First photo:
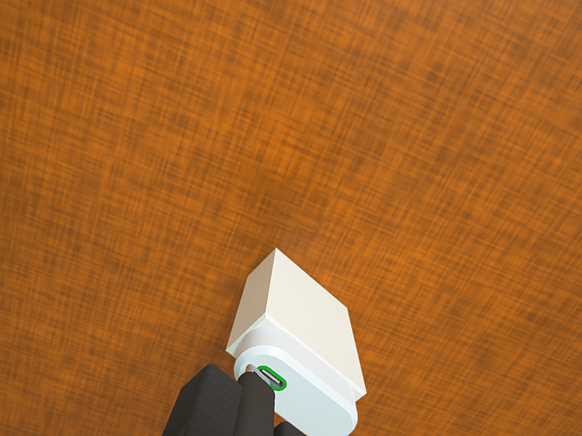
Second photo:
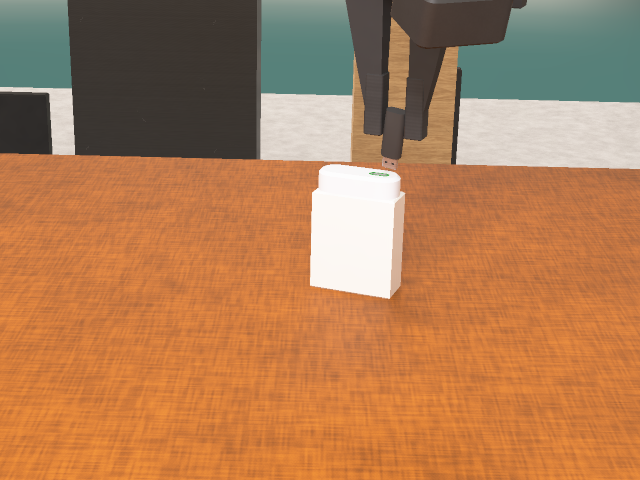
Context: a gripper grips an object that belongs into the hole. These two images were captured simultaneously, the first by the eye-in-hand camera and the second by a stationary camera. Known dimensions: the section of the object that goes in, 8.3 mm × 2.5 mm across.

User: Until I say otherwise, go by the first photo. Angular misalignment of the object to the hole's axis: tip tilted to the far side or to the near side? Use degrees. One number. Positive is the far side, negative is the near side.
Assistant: 15
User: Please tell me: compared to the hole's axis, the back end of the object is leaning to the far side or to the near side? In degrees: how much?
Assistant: 15° to the near side
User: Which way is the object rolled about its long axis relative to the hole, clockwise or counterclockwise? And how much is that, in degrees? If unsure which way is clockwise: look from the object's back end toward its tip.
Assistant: 2° clockwise
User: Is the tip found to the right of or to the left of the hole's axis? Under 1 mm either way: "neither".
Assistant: Left
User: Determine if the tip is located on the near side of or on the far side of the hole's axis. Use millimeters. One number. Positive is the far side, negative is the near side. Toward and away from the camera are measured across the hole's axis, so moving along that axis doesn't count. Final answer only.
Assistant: -5.1
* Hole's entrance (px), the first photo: (270, 378)
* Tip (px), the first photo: (258, 375)
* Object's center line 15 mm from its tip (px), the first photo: (253, 406)
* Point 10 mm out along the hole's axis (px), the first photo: (267, 405)
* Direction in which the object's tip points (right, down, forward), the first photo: [-0.02, -0.06, 1.00]
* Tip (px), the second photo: (389, 167)
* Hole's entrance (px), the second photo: (379, 174)
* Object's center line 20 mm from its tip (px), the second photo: (393, 133)
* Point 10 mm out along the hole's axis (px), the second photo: (380, 155)
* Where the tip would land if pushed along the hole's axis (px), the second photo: (389, 176)
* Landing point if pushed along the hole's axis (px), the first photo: (259, 362)
